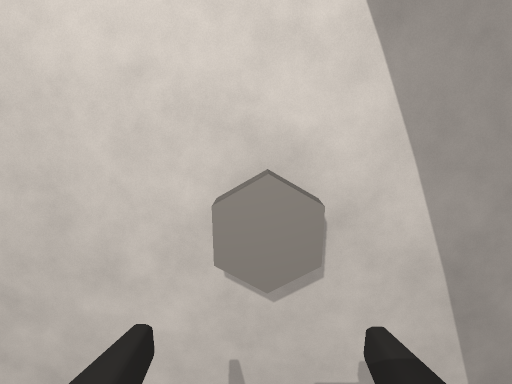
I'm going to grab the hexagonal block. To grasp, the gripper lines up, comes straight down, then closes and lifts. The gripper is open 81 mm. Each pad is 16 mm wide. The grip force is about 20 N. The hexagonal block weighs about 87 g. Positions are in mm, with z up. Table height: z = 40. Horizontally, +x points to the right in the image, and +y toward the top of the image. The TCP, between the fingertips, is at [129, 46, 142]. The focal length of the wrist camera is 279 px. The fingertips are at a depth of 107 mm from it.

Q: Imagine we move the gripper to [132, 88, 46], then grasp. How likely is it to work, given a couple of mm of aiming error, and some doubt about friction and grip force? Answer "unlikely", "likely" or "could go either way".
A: unlikely

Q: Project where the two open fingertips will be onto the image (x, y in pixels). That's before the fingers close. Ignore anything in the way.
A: [205, 182] and [323, 183]
